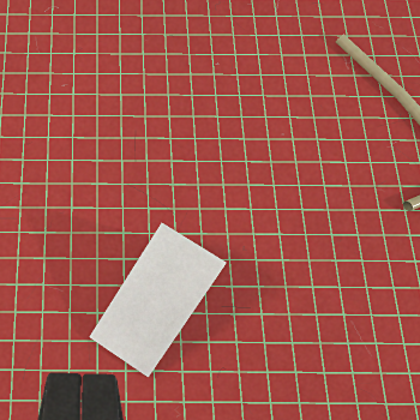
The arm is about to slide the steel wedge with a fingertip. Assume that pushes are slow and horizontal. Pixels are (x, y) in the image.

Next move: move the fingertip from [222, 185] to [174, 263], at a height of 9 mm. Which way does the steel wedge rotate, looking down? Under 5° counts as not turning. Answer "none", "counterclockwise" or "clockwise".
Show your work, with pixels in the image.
In the image, it goes mostly down.
The center of mass is at [161, 287].
The push's line passes through the center of mass.
Pushing down, through the center of mass, slides it with almost no turn.
Answer: none
